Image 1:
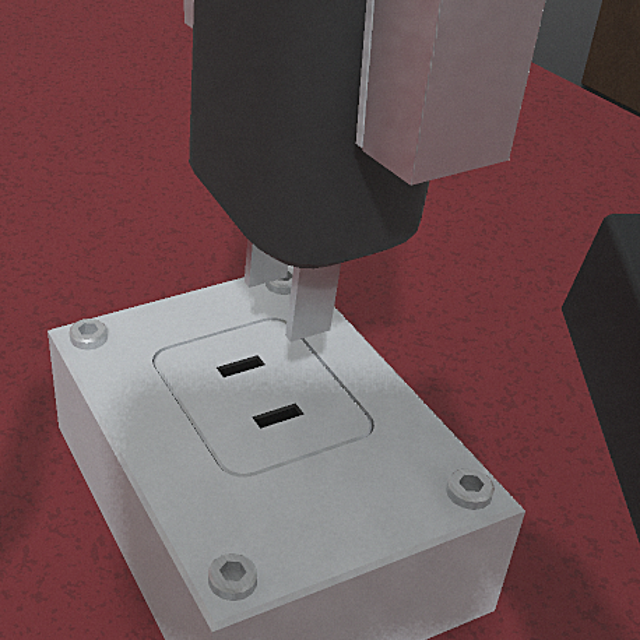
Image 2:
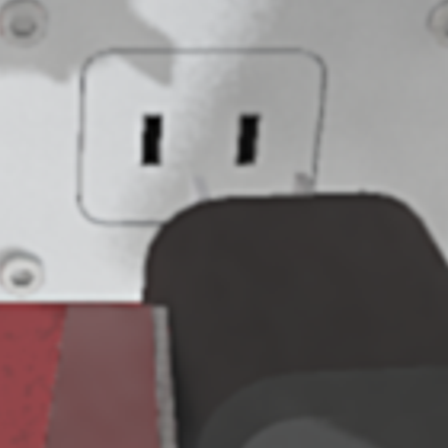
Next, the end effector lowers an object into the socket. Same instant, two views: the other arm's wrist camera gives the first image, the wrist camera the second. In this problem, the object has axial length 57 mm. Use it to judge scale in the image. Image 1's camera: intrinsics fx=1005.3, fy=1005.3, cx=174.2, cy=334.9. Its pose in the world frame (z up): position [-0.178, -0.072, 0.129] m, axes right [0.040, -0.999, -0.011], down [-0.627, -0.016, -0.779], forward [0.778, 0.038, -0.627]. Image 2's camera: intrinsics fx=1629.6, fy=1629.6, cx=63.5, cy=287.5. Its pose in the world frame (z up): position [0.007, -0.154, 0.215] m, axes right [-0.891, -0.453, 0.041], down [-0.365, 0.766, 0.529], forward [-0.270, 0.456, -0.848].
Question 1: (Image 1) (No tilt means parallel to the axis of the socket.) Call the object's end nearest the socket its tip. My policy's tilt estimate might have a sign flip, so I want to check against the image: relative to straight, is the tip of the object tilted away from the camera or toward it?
The tip is tilted away from the camera.
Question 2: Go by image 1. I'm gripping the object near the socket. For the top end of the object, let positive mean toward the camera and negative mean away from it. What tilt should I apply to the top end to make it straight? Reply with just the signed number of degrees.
-3
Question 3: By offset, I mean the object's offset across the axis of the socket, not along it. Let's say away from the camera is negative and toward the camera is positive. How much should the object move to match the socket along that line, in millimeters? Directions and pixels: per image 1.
-2.3 mm
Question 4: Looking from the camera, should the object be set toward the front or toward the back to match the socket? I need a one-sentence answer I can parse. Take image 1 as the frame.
It should be set toward the back.
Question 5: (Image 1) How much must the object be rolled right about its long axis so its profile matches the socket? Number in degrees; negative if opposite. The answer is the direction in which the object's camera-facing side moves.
0
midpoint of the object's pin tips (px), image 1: (285, 307)
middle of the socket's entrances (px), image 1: (258, 390)
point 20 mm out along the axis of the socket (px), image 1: (264, 287)
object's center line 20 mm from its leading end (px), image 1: (299, 190)
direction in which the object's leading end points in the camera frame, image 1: [-0.02, 0.74, 0.67]
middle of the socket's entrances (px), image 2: (199, 140)
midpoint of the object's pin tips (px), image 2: (246, 195)
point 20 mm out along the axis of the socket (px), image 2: (218, 214)
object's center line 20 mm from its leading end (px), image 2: (282, 281)
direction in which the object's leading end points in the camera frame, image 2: [-0.11, -0.53, 0.84]
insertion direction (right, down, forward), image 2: [-0.04, -0.53, 0.85]
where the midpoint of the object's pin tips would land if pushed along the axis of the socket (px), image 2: (227, 128)
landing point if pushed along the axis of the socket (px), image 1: (279, 401)
